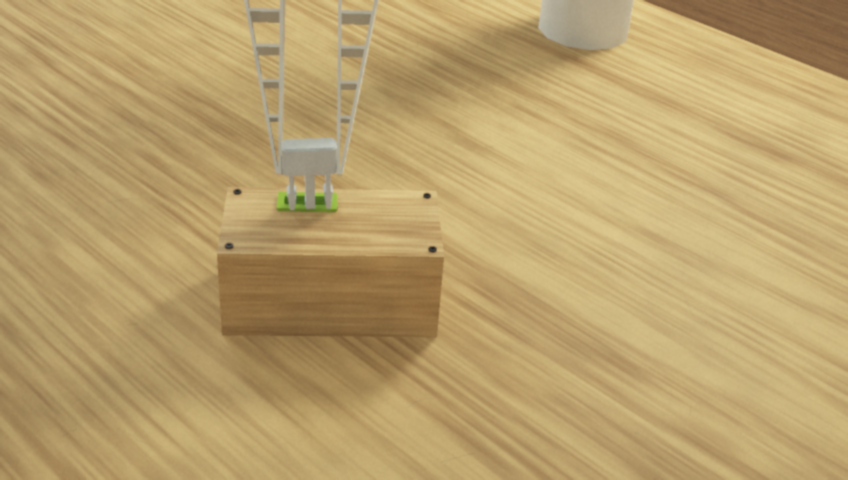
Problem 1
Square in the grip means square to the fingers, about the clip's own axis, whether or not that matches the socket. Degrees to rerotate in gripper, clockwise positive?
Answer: +5°
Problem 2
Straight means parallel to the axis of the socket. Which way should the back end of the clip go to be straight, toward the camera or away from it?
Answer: Away from the camera, by 3°.
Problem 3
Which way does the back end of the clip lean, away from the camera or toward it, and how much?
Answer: Toward the camera, 3 degrees.
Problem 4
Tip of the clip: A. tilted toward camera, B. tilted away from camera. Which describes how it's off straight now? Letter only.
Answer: B
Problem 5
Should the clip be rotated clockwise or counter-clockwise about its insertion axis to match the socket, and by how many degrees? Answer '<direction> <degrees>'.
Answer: clockwise 5
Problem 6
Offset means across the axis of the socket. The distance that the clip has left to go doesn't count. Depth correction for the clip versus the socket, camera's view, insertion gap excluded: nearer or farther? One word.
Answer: farther
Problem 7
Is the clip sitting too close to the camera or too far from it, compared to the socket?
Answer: Too close
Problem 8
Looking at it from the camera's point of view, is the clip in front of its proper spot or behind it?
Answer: front
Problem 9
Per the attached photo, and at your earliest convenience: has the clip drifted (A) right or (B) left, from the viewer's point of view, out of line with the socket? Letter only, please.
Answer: A
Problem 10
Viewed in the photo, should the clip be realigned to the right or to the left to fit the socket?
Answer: Left
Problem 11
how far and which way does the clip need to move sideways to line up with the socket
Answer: 1.4 mm left
